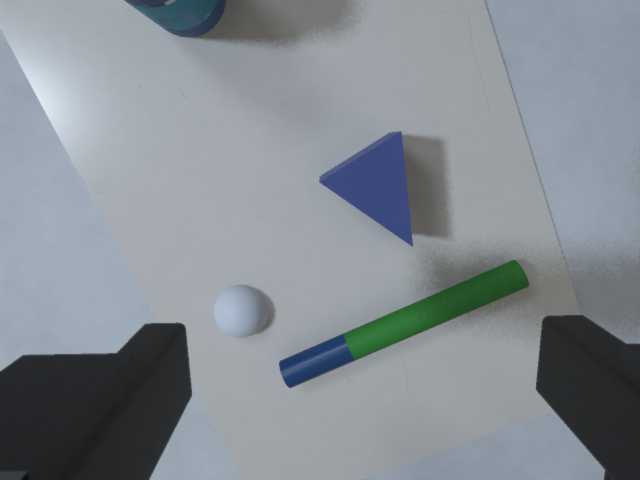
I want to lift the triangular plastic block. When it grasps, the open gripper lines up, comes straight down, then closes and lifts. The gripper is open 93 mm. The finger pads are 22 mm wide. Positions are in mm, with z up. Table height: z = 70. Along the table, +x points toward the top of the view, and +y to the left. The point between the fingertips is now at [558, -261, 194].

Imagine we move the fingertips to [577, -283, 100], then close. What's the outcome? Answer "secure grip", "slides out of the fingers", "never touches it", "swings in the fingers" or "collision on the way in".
secure grip

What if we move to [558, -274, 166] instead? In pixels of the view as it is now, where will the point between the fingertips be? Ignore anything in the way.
[394, 316]

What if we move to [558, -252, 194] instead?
[329, 356]
